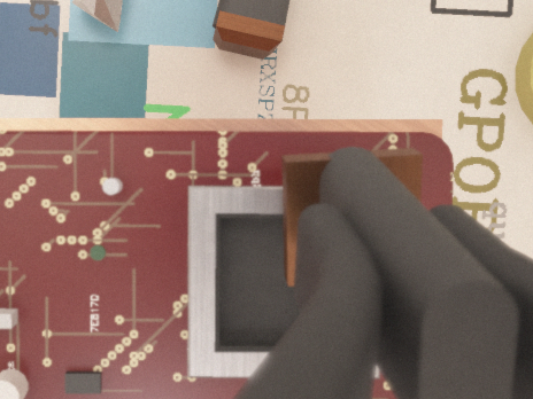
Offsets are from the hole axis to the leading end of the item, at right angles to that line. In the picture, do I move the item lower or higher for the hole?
Move it lower in the picture.
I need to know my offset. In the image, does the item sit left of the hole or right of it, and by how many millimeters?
Right of it, 10 mm
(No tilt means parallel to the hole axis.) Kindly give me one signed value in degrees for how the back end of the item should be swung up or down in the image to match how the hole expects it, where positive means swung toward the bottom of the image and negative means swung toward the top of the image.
-13.8°
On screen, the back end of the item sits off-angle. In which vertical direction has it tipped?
Down
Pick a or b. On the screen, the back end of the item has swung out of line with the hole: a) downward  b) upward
a
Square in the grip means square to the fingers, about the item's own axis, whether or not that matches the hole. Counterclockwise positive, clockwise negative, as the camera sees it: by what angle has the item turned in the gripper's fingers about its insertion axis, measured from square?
3.9°
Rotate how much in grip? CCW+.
-3.9°
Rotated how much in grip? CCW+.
+3.9°
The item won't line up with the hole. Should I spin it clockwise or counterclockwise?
Spin it 3.8° clockwise.
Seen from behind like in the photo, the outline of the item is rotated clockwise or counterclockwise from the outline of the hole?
counterclockwise
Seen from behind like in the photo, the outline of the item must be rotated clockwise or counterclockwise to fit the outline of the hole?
clockwise
